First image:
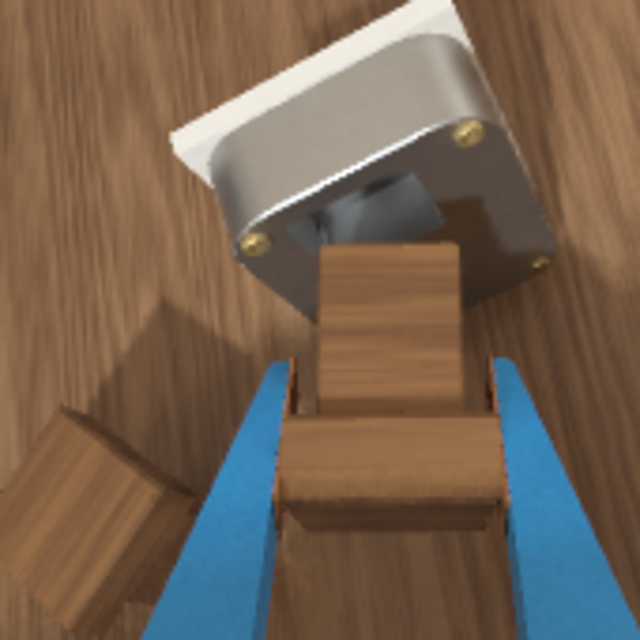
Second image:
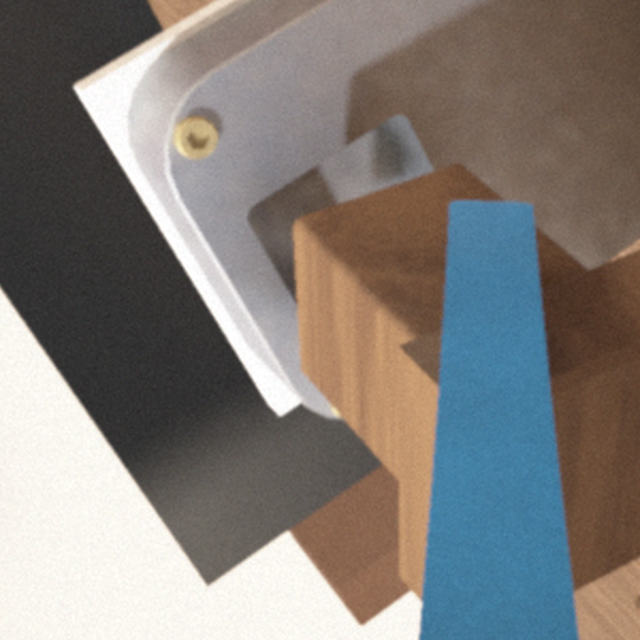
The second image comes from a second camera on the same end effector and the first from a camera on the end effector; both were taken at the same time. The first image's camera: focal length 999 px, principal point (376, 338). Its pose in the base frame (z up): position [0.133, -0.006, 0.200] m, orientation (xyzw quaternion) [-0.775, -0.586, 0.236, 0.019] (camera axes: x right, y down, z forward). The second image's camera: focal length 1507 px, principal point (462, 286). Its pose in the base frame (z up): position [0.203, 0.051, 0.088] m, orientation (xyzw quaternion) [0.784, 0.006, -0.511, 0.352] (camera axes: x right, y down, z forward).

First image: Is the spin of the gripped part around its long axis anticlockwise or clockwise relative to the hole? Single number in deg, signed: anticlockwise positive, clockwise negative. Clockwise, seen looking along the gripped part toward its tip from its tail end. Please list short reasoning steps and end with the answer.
Across its tip, its midline runs from (329, 268) to (451, 266)
Matched to the hole, that would run from (333, 275) to (449, 259)
So it's rolled about 18° clockwise
Answer: -18
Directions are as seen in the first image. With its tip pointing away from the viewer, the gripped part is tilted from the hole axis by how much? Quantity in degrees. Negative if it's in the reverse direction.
-5
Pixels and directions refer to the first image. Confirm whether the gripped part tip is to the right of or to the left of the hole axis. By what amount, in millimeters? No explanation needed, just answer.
Right, 0.7 mm
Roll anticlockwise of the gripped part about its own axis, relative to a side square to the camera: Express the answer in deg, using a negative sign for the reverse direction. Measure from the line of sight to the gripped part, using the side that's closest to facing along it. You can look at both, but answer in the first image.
+1
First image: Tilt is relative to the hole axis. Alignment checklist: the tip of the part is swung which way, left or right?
right
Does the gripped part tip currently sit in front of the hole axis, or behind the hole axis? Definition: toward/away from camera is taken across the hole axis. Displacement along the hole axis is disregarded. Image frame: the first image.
In front
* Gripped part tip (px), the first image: (390, 267)
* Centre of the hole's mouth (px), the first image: (369, 225)
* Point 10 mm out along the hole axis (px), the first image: (387, 272)
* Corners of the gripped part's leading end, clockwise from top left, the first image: (324, 243), (453, 241), (449, 288), (333, 290)
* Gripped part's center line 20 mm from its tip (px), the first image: (391, 381)
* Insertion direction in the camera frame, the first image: [-0.32, -0.85, 0.42]
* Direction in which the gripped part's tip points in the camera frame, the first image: [0.00, -0.95, 0.31]
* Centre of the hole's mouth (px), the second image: (366, 239)
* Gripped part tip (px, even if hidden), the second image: (377, 265)
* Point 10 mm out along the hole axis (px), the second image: (398, 259)
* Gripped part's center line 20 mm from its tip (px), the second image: (474, 359)
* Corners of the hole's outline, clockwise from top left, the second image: (242, 212), (403, 110), (480, 263), (330, 364)
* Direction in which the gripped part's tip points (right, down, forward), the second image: [-0.56, -0.51, 0.65]
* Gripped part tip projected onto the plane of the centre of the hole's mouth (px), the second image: (344, 242)
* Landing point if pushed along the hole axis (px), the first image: (370, 215)
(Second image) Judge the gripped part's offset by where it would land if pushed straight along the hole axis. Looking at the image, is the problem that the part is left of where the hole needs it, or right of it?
It's left of it.
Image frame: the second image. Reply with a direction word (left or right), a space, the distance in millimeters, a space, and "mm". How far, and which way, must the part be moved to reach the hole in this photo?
right 3.0 mm
